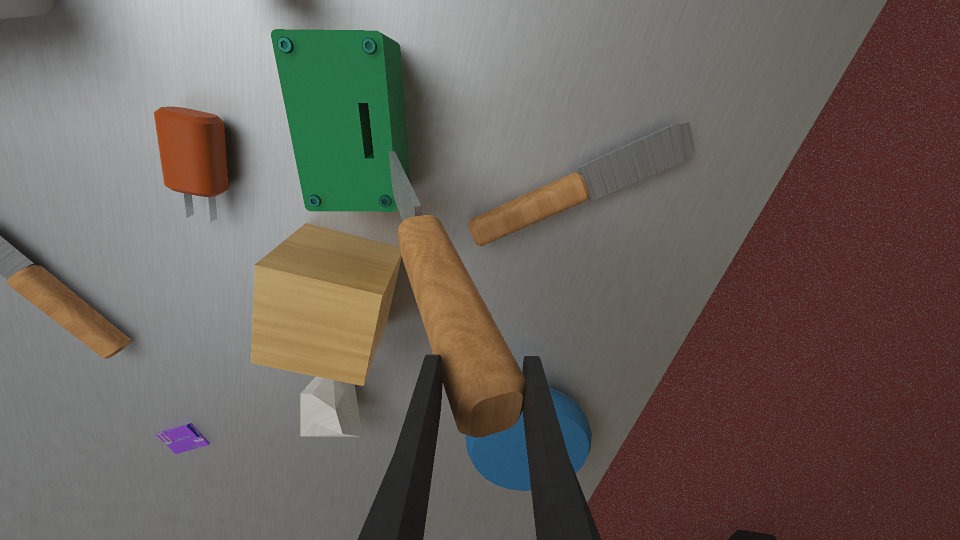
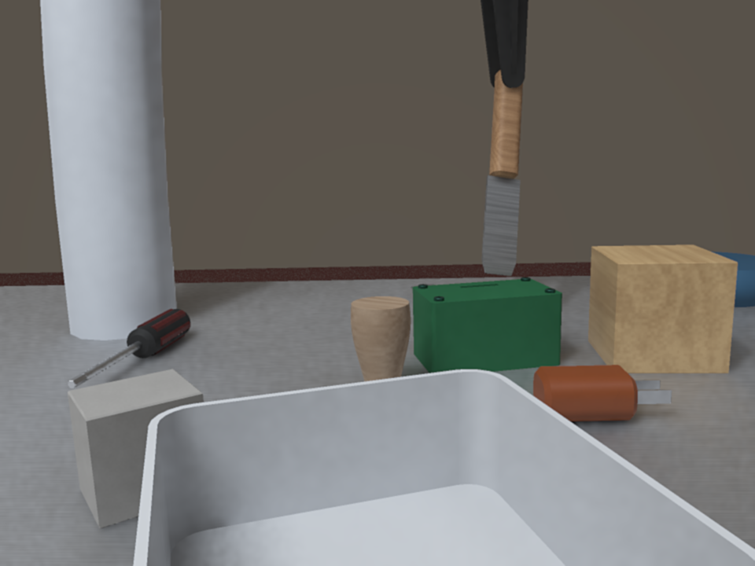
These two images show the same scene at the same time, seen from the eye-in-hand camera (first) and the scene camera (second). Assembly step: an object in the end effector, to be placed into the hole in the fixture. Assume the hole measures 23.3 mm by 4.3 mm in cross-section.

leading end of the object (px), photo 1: (391, 169)
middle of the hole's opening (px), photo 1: (366, 131)
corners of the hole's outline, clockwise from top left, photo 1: (358, 102), (368, 102), (374, 158), (364, 158)
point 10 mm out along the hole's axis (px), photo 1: (360, 134)
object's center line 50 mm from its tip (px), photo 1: (413, 220)
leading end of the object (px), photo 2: (498, 274)
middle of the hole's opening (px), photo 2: (479, 285)
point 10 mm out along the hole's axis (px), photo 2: (479, 269)
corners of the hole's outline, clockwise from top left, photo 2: (459, 286), (496, 283), (499, 285), (461, 287)
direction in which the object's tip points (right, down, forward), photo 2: [-0.08, 0.99, -0.15]
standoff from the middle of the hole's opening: 3.9 mm
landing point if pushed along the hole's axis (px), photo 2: (498, 280)
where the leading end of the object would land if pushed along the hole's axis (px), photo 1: (393, 167)

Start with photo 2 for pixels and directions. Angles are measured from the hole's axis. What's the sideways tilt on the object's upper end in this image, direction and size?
Right, 3°

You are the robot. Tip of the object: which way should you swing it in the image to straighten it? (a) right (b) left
a

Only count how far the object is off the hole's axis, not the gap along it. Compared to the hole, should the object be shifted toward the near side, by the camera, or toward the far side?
Toward the near side, 15.3 mm.

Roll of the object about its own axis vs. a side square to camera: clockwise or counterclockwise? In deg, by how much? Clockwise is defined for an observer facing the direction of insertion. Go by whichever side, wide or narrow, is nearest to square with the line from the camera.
counterclockwise, 21°

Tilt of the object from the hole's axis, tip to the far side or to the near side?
near side

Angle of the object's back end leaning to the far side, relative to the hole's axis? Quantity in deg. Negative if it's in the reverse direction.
21

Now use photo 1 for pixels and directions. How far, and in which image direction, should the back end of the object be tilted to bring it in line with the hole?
18° to the left

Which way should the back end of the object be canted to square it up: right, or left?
It should be canted left.
